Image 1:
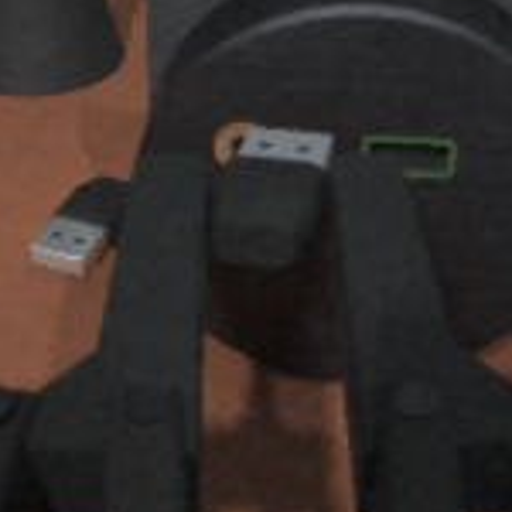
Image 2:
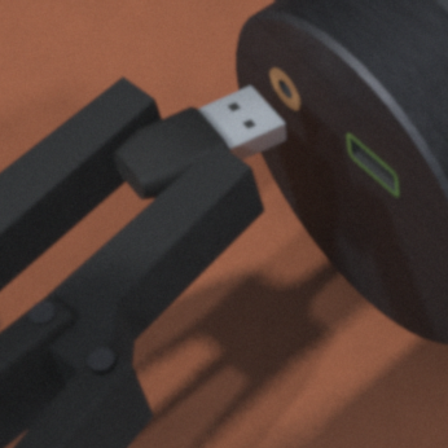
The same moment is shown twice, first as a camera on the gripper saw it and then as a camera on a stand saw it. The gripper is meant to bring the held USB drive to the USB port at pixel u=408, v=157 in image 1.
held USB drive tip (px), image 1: (290, 144)
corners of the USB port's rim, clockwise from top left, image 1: (368, 140), (450, 145), (447, 173), (366, 169)

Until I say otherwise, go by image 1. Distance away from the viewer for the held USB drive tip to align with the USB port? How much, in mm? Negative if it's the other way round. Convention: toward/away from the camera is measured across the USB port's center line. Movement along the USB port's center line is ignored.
7

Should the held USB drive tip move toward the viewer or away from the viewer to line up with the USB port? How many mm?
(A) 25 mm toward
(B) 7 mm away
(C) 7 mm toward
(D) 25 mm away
B
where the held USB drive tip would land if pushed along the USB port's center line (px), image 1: (293, 113)
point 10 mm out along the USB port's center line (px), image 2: (330, 193)
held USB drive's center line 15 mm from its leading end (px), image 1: (272, 192)
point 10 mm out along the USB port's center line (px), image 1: (411, 192)

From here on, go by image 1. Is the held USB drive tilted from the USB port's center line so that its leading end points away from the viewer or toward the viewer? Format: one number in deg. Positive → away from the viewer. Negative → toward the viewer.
5.7

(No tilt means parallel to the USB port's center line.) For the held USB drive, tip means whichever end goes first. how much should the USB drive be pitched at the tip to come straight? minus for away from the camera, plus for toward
+5.7°
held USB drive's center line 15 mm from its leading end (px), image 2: (197, 144)
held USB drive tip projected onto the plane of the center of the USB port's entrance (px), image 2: (307, 87)
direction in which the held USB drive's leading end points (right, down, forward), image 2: [0.83, -0.43, 0.36]

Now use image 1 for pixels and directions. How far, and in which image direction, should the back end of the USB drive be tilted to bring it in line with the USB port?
6.1° to the right

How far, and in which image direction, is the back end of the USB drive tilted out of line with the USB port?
6.1° to the left
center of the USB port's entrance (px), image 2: (372, 164)

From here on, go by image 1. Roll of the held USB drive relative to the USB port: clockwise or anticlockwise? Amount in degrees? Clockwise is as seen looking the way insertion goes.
anticlockwise, 0.8 degrees
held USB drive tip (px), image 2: (269, 112)

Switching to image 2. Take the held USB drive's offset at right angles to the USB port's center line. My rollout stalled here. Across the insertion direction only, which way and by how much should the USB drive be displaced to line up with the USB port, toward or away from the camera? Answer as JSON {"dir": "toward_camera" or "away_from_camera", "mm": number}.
{"dir": "toward_camera", "mm": 6}
